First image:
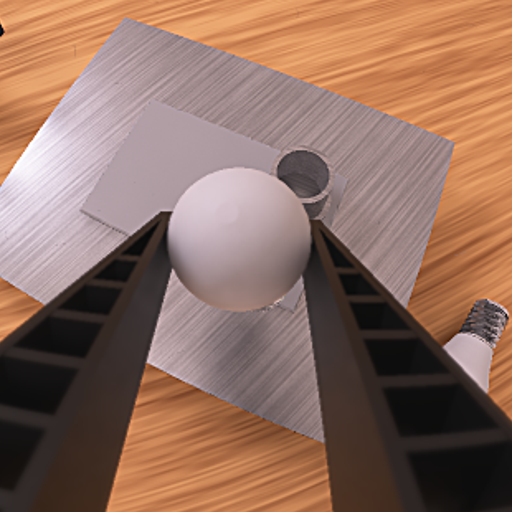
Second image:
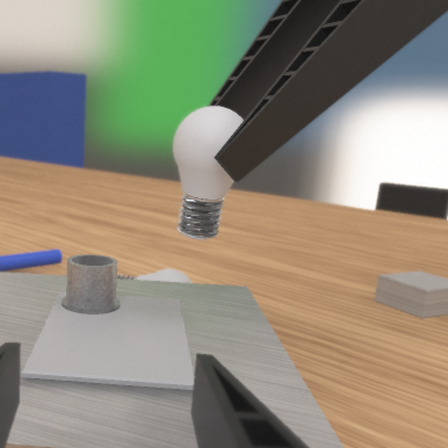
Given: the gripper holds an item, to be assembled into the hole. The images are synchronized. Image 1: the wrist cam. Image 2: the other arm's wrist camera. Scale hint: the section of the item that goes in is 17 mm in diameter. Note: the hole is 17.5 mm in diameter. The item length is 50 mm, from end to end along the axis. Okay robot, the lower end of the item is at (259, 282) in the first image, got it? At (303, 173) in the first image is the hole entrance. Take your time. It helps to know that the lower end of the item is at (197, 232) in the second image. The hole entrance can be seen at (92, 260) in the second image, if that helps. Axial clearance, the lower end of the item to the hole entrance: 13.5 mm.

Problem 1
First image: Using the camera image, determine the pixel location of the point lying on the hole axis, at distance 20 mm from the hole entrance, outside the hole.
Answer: (311, 143)

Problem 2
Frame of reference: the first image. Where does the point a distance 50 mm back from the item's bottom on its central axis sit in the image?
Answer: (227, 212)

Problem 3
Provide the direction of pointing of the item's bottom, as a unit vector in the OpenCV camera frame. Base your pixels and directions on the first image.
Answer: [0.18, 0.49, 0.85]

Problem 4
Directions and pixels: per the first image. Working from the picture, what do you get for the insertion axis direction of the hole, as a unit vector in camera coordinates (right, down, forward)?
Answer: [0.01, 0.48, 0.88]

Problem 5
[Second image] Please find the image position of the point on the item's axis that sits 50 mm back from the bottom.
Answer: (218, 107)

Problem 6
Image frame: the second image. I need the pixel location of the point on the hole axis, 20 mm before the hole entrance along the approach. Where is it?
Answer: (94, 212)

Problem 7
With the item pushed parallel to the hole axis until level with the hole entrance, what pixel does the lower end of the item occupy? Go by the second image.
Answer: (194, 264)

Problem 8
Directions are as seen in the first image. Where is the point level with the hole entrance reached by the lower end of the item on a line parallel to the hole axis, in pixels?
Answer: (256, 293)

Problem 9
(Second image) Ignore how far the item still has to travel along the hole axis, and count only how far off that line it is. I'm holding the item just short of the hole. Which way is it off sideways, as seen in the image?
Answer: Right.

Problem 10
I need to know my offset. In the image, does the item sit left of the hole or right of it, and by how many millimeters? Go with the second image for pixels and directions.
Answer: Right of it, 42 mm

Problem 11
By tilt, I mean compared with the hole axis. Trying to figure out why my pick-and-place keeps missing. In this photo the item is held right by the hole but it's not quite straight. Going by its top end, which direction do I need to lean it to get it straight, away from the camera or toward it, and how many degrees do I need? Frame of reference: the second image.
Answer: Away from the camera, 9°

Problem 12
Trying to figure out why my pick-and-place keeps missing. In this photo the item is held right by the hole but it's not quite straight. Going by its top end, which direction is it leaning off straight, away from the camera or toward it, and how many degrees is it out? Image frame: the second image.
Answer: Toward the camera, 9°

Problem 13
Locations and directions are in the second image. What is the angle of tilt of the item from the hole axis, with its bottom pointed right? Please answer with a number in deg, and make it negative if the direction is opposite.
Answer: -4

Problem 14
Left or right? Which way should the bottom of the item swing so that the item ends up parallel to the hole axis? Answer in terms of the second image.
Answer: right

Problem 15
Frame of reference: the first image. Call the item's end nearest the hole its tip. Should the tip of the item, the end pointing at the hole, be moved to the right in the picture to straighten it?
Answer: No
